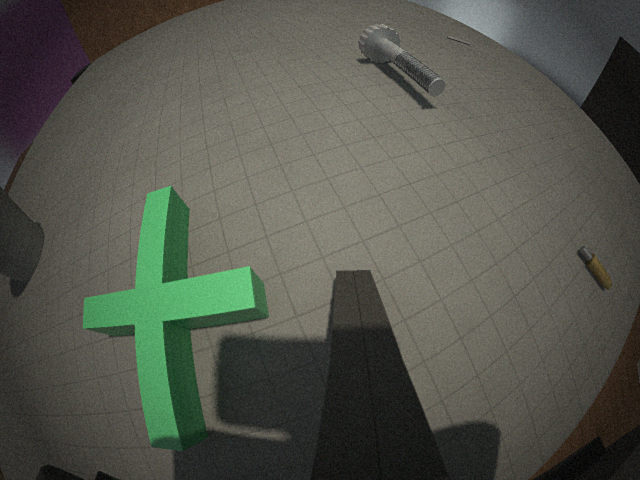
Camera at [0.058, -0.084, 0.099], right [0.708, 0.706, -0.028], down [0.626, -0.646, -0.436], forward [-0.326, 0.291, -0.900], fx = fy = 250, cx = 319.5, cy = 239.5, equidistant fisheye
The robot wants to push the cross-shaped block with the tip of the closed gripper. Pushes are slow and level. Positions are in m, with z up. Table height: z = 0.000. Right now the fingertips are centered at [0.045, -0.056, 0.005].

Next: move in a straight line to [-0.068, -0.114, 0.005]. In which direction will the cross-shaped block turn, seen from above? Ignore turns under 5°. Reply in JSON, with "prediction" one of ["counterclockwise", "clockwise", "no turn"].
{"prediction": "counterclockwise"}

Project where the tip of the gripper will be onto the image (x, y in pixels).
[133, 207]

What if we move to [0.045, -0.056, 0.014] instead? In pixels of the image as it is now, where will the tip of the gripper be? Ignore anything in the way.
[354, 270]
